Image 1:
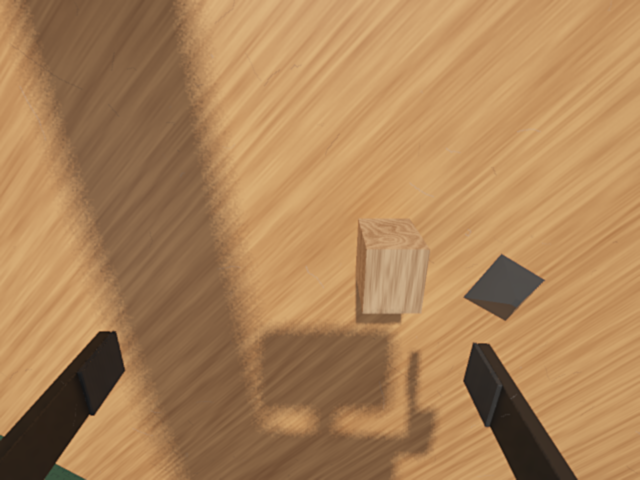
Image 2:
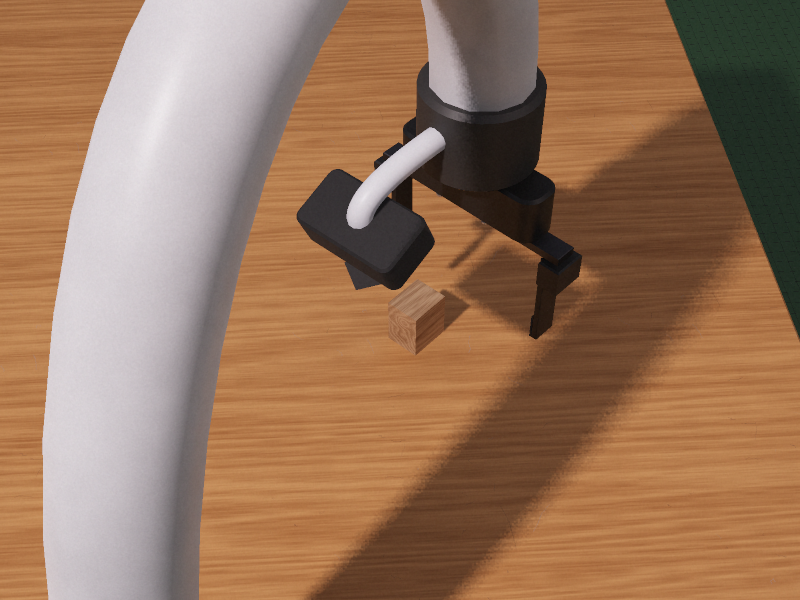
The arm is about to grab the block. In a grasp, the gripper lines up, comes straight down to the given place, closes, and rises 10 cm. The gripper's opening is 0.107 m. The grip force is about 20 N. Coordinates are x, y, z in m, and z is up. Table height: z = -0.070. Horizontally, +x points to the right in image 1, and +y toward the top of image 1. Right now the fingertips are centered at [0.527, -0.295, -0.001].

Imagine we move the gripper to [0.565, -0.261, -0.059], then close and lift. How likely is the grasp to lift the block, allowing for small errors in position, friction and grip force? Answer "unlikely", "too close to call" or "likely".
unlikely
